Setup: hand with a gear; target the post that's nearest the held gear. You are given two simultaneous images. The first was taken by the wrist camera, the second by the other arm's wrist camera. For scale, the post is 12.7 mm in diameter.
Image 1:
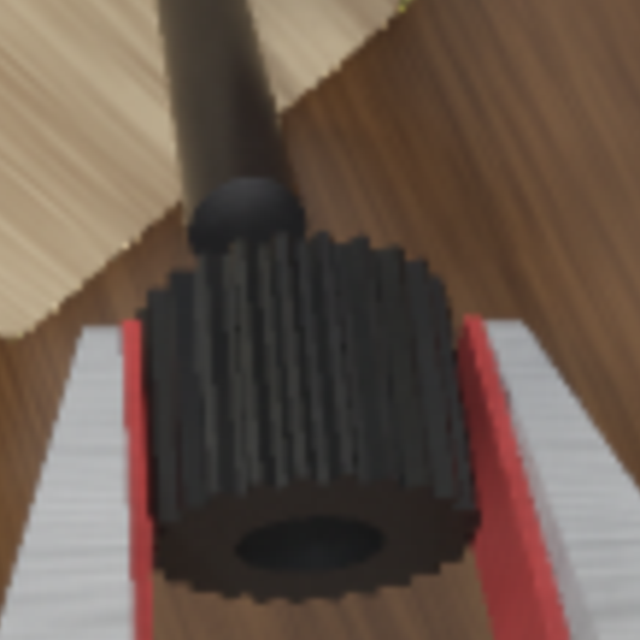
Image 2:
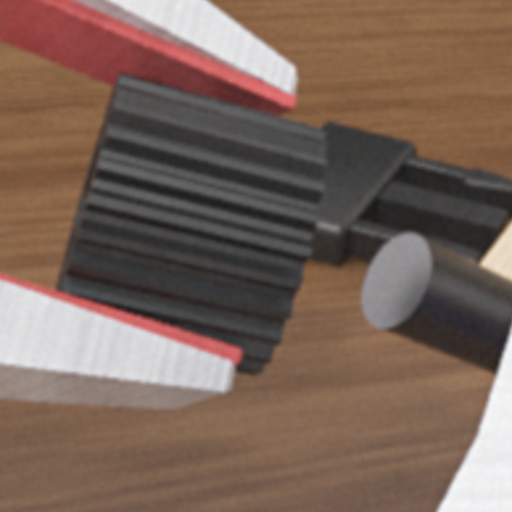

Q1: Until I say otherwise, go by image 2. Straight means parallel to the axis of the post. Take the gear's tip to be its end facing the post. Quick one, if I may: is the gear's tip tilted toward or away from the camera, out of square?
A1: Toward

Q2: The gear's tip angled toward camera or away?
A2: toward

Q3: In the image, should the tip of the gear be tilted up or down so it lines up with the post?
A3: down

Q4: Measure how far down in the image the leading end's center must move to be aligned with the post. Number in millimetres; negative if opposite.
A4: -2

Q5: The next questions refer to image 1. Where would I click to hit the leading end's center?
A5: (290, 320)

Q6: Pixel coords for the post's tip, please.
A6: (247, 231)

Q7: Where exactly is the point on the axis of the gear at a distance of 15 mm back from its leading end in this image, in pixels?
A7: (302, 462)

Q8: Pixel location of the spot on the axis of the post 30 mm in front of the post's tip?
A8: (282, 406)

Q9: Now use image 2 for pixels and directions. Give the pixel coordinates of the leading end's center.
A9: (287, 250)

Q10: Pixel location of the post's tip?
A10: (396, 280)

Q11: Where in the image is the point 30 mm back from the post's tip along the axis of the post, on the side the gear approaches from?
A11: (197, 194)

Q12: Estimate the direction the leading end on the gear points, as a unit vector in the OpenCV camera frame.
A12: [0.89, 0.26, 0.37]

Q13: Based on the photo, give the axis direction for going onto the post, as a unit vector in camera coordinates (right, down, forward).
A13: [0.63, 0.37, 0.69]

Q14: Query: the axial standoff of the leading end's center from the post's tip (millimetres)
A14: 17

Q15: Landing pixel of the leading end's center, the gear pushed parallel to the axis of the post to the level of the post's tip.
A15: (395, 296)

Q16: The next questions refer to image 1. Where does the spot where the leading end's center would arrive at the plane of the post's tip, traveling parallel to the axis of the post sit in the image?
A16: (269, 227)
